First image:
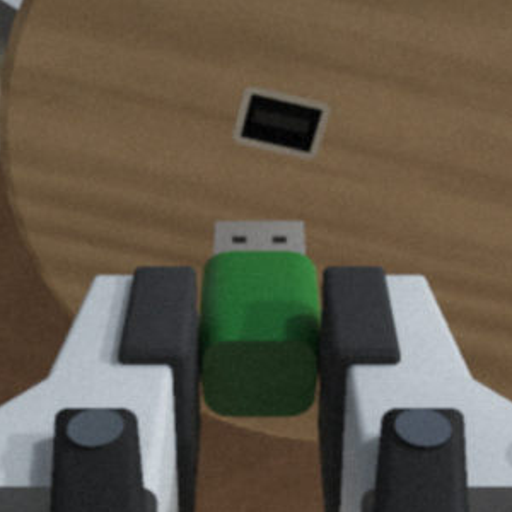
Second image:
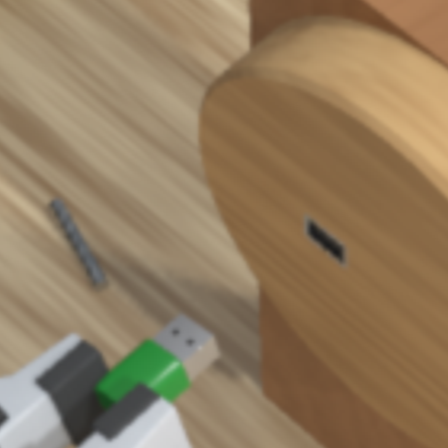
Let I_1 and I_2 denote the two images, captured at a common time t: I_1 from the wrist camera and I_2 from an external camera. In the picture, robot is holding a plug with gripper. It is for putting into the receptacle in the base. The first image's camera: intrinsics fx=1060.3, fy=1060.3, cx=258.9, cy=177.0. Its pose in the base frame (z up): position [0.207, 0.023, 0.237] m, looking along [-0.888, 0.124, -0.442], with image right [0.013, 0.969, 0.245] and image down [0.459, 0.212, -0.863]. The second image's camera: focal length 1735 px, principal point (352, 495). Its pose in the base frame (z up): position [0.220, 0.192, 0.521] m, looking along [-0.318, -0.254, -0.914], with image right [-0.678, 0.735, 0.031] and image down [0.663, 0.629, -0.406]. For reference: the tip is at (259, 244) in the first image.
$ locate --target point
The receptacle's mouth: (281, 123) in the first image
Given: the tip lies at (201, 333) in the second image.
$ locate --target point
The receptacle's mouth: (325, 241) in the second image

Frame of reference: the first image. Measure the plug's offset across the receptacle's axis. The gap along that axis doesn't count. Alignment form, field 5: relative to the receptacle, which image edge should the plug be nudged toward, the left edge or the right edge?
Right edge
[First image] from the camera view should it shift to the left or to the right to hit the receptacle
to the right
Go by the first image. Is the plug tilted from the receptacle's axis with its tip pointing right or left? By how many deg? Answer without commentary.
0°
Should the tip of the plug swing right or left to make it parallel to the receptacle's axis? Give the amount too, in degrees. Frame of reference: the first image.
0°
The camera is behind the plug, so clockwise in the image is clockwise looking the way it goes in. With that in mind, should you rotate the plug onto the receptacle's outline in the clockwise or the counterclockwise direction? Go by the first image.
Rotate it in the clockwise direction.
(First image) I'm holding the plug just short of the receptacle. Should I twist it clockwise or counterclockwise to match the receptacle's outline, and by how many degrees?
Clockwise, 14 degrees.
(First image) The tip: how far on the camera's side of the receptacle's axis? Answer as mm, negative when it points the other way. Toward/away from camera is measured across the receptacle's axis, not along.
0
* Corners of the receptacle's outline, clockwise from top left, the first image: (251, 93), (323, 109), (310, 153), (239, 136)
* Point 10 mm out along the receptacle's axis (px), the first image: (282, 150)
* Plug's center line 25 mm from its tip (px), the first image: (259, 365)
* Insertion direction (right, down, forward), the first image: [0.00, -0.46, 0.89]
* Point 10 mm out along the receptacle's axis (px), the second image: (296, 267)
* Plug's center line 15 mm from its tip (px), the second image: (154, 374)
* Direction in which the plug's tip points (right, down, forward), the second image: [0.69, -0.65, 0.31]
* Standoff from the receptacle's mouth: 38 mm
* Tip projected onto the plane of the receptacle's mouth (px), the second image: (315, 234)
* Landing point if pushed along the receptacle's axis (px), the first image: (259, 123)
